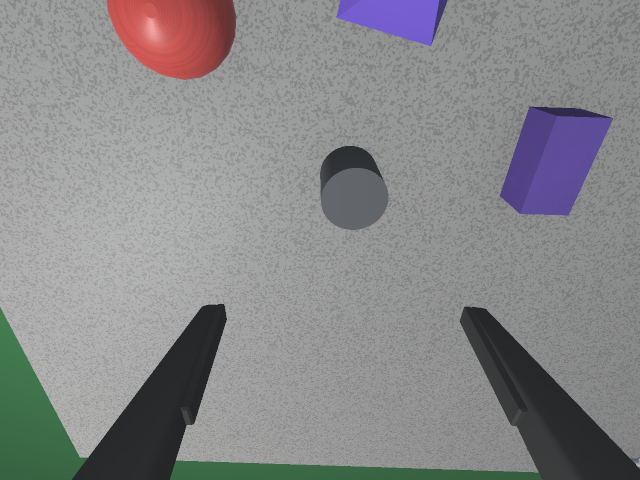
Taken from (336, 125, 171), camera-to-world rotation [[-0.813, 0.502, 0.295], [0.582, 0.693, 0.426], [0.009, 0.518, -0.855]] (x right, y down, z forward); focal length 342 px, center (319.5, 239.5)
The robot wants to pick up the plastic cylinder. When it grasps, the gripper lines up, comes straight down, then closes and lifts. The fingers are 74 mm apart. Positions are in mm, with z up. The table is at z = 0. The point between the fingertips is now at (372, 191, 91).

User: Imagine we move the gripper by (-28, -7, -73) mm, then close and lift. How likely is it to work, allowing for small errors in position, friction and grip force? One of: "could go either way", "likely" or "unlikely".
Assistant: could go either way

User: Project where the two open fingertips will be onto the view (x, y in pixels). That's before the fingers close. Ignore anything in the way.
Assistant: (295, 166) and (454, 169)
